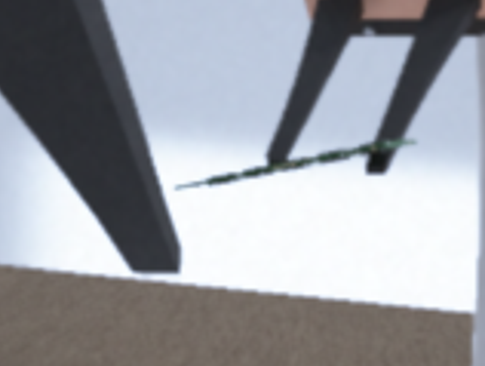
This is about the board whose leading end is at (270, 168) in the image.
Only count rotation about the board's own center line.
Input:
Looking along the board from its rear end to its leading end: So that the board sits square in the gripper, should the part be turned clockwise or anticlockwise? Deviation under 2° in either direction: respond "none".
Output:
Anticlockwise
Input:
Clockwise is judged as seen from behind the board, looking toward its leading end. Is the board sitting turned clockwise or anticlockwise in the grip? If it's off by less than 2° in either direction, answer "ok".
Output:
Clockwise
